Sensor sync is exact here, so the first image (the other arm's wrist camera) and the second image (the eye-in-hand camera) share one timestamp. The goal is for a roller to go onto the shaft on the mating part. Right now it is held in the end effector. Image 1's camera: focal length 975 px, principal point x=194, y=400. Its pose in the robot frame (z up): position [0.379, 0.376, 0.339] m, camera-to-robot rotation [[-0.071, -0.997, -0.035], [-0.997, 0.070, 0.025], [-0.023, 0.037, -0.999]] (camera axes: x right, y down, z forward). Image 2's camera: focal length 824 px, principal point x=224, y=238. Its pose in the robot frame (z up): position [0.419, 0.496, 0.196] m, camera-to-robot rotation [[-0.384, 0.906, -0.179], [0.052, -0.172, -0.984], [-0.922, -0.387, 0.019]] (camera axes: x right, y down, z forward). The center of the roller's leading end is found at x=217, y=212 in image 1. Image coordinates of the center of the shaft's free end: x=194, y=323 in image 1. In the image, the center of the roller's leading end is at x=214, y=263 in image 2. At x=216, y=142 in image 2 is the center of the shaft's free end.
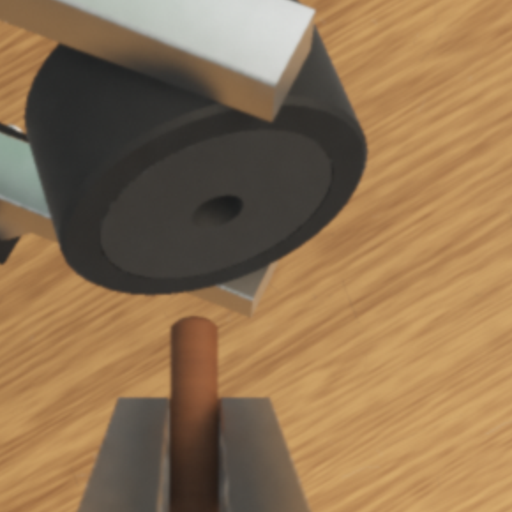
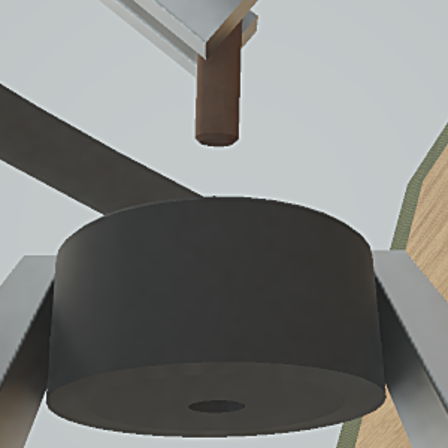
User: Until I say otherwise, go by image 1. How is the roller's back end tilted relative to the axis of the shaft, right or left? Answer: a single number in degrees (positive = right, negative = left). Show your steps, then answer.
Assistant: Leading end at x=217, y=212
20 mm back along its center line: x=177, y=103
If it were straight, that would be at x=216, y=94
The difference has a component of 39.3 px left
At about 6.64 px/mm, that's 39.3 / 6.64 = 5.9 mm
Its back end leans asin(5.9 / 20) = 17° that way, so its leading end points right
=> -17
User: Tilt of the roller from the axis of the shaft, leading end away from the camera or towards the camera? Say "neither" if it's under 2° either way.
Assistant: Towards
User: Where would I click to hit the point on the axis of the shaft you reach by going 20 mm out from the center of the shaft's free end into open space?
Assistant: x=194, y=196
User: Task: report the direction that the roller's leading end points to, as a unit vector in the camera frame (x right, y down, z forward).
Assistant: [0.30, 0.89, -0.35]
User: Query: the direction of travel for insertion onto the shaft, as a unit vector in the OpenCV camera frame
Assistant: [0.00, 0.95, -0.32]
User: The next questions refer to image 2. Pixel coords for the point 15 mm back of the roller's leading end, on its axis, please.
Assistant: x=216, y=362
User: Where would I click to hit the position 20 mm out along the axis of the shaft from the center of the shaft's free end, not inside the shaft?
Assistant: x=212, y=278
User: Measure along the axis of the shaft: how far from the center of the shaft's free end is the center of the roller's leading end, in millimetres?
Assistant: 17.5 mm
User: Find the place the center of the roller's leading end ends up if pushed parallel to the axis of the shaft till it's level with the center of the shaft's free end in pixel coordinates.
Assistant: x=218, y=148
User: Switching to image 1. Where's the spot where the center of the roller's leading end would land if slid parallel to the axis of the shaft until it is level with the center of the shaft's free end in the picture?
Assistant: x=218, y=324
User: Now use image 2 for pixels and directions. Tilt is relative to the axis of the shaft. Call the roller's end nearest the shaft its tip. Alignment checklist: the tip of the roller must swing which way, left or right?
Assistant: right
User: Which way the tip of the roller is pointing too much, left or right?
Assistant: It points too much to the left.
